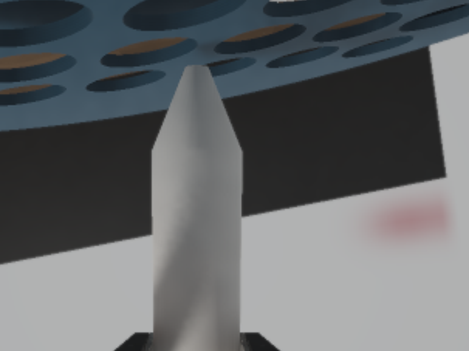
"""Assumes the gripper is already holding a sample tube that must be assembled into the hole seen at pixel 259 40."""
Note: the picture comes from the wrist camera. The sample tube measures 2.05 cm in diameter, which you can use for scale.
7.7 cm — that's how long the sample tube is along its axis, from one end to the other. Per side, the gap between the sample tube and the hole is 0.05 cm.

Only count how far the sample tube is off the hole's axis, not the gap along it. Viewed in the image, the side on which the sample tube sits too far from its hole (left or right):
Left
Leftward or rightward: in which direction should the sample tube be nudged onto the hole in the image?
Rightward
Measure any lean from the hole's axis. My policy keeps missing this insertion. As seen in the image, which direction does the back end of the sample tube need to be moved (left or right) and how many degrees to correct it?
Right, 11.1 degrees
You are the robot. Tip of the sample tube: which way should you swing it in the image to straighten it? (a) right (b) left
b
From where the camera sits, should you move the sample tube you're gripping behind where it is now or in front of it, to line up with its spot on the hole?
Behind
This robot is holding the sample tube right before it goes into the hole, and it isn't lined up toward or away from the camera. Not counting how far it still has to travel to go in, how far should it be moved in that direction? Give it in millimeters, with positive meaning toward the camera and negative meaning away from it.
-8 mm
